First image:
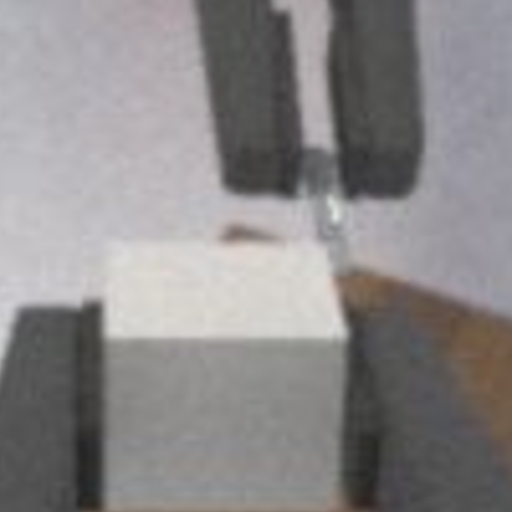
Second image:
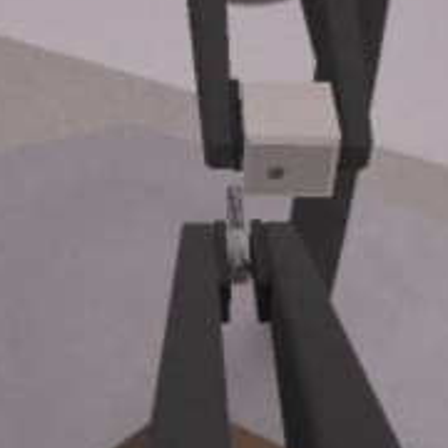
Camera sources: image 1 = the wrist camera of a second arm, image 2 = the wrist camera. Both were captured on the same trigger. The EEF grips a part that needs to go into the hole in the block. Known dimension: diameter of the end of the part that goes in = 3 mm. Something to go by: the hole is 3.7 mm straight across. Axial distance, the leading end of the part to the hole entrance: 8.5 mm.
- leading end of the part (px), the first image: (337, 259)
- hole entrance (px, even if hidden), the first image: (244, 331)
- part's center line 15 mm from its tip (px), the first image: (322, 198)
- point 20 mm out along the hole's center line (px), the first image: (232, 245)
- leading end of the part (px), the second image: (234, 190)
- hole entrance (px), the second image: (275, 175)
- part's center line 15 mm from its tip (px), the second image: (236, 242)
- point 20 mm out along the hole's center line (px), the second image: (283, 242)
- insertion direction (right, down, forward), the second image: [-0.01, -0.70, 0.72]
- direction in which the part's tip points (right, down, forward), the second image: [-0.01, -0.69, 0.73]
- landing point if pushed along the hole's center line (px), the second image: (232, 162)
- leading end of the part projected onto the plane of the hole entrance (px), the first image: (347, 297)
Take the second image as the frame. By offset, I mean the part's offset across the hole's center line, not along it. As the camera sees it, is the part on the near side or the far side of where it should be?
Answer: the near side
